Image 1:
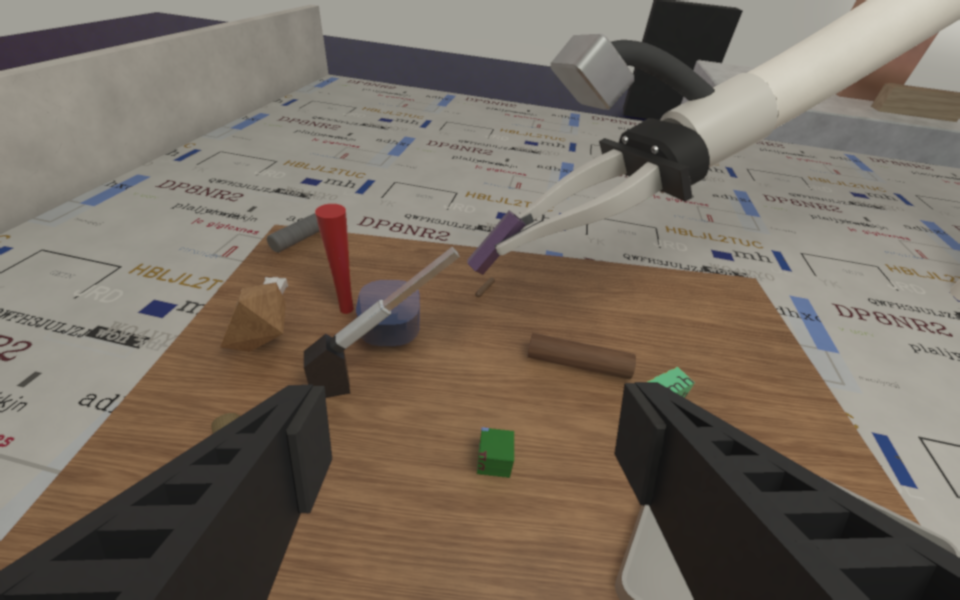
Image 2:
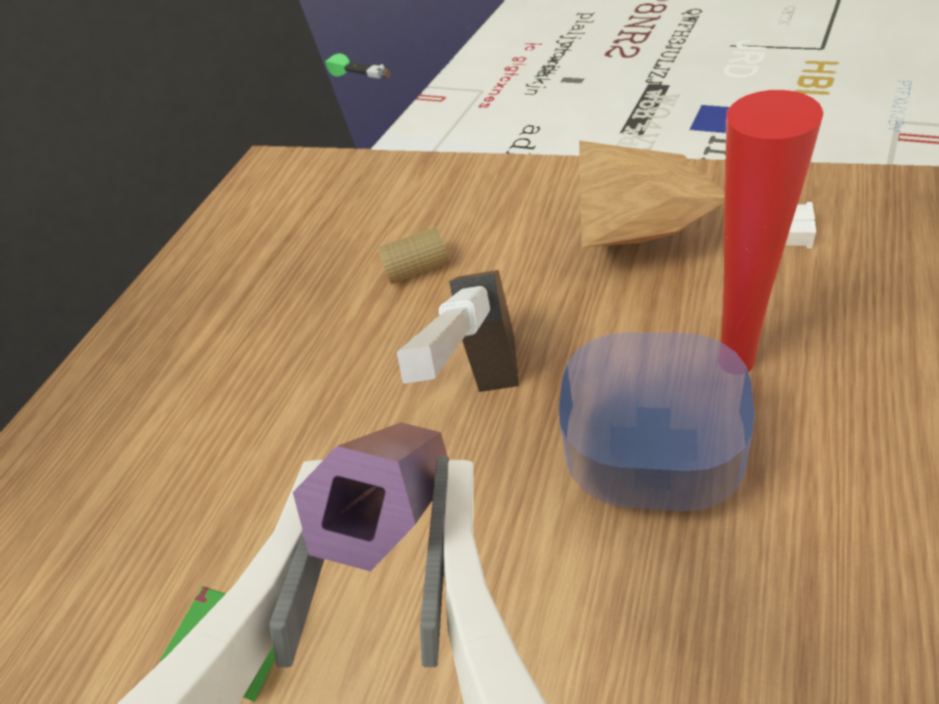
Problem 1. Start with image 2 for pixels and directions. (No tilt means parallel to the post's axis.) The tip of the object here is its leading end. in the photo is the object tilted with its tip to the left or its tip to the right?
left

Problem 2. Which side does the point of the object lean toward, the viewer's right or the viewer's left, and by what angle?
The viewer's left, 2°

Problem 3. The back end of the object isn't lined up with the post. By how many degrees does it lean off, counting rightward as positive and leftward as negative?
+2°

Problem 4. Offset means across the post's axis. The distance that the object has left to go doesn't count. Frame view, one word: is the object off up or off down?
down

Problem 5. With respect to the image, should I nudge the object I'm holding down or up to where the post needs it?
up

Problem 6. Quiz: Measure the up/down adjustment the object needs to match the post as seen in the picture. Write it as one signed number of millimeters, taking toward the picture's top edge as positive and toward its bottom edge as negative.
+18.2 mm

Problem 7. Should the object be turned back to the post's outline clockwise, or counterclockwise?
counterclockwise

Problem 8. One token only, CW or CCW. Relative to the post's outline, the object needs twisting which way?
CCW

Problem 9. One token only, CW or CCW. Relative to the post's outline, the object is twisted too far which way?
CW

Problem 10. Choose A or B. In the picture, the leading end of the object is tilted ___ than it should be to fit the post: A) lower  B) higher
A
